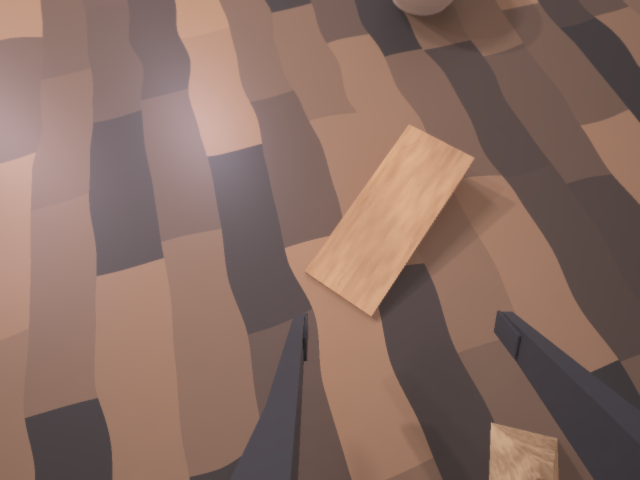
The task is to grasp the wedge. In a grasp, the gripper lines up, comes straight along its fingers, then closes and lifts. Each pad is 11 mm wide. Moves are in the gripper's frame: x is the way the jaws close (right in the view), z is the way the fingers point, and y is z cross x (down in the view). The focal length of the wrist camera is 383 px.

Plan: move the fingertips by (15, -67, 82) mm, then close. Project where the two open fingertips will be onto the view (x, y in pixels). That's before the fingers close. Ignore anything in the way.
(335, 149) and (477, 147)

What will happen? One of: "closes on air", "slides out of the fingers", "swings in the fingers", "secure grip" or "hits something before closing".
closes on air

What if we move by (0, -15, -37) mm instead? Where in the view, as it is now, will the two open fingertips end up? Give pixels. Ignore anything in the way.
(304, 346) and (548, 343)

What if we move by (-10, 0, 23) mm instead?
(290, 298) and (456, 296)

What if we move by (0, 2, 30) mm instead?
(309, 295) and (469, 293)
